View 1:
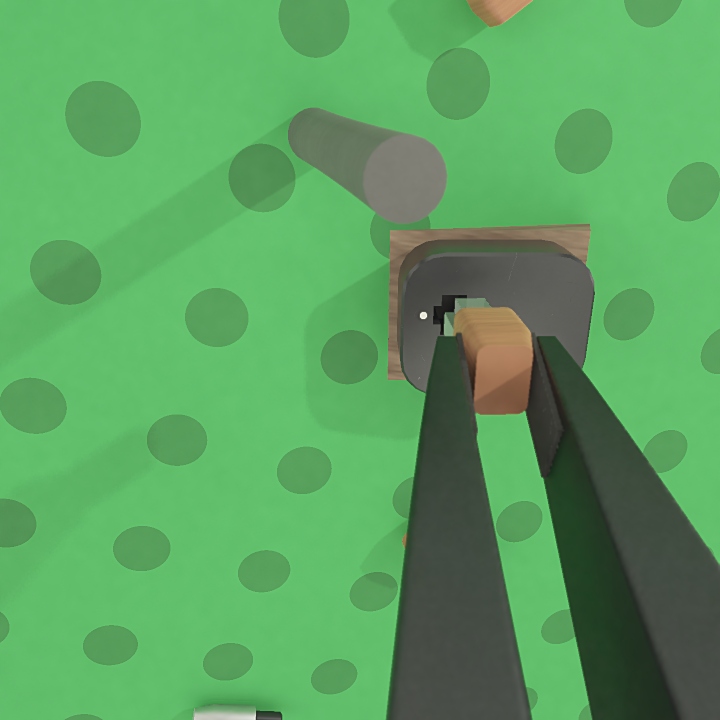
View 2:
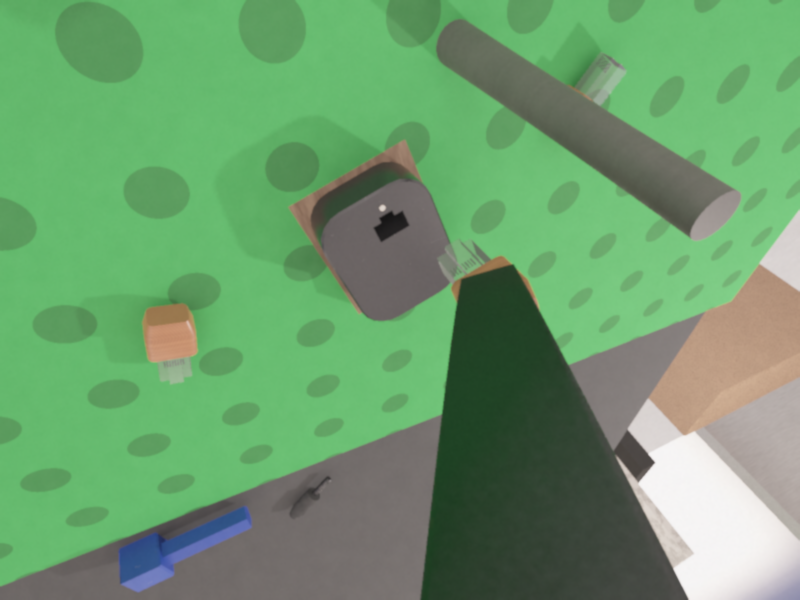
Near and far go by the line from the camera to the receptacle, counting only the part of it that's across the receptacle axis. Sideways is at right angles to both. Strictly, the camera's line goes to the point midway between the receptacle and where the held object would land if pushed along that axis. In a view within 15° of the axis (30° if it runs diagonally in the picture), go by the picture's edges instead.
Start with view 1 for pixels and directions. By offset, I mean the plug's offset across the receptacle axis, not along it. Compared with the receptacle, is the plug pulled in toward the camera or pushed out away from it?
Pulled in
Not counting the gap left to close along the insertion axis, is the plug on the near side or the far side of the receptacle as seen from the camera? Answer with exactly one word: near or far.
near
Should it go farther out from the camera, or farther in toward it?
Farther out from the camera, 9 mm.
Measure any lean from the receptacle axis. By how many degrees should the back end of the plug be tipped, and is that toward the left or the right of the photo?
2°, toward the left.
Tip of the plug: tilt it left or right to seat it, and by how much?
Right by 2°
